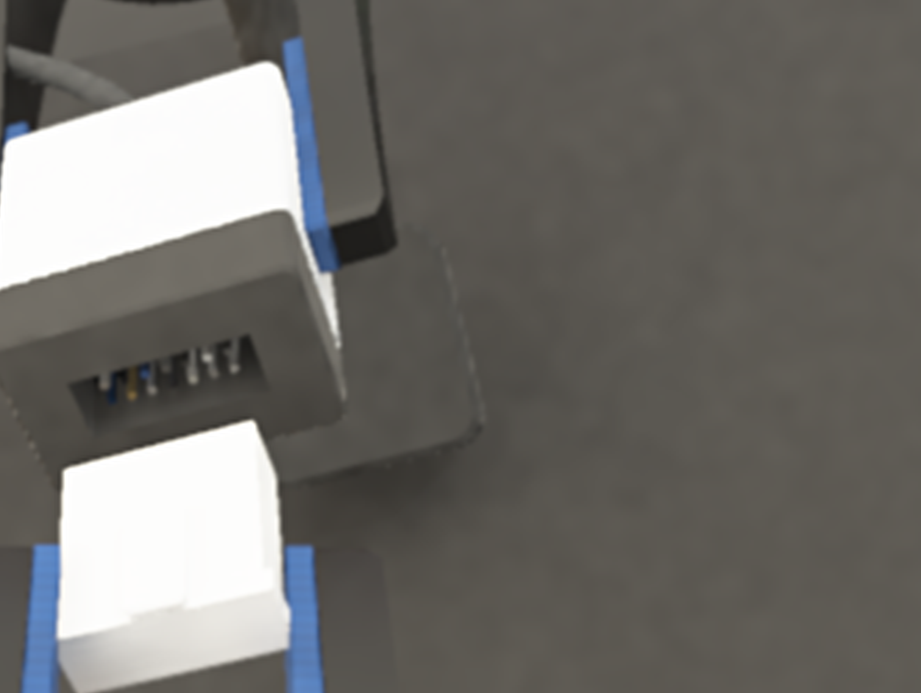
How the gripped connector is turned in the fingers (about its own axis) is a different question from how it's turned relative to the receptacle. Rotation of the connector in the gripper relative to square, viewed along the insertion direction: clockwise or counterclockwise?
Counterclockwise
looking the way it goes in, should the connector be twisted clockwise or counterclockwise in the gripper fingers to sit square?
clockwise
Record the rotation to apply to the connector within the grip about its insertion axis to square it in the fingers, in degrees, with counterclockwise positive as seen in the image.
-19°
